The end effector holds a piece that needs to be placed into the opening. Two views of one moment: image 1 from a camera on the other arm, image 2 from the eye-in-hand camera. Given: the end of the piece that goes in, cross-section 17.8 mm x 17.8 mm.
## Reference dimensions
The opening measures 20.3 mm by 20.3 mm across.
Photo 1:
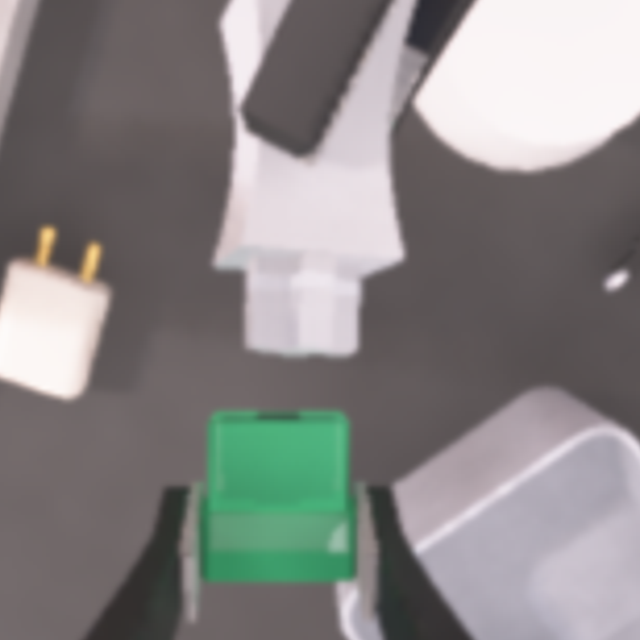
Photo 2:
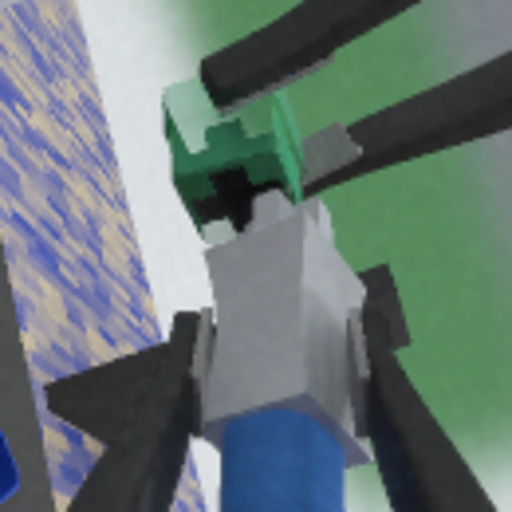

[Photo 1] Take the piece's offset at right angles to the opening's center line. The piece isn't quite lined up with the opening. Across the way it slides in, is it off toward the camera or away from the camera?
toward

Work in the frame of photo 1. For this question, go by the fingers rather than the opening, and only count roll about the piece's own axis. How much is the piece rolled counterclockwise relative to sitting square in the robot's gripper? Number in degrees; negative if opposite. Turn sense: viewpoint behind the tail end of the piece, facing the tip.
29.6

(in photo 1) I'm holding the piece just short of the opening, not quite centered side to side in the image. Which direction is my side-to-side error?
Rightward.

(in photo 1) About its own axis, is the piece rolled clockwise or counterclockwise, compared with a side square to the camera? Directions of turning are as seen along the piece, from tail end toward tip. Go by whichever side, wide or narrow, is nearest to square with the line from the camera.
counterclockwise

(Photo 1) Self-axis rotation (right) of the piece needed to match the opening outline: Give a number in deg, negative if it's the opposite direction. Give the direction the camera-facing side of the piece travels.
-14.2

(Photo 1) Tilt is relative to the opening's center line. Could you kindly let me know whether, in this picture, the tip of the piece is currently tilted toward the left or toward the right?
The tip is tilted toward the left.

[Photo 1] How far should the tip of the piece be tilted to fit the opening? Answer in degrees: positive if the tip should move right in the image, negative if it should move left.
+2.3°
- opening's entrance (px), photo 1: (278, 416)
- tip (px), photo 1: (300, 351)
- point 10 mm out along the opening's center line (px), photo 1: (278, 359)
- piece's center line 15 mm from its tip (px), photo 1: (304, 259)
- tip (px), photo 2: (287, 218)
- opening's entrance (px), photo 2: (239, 201)
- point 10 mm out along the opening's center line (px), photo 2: (242, 236)
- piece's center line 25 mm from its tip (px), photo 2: (286, 312)
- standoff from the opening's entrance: 11.5 mm
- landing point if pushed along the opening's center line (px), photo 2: (283, 178)
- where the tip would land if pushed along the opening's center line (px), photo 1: (299, 420)
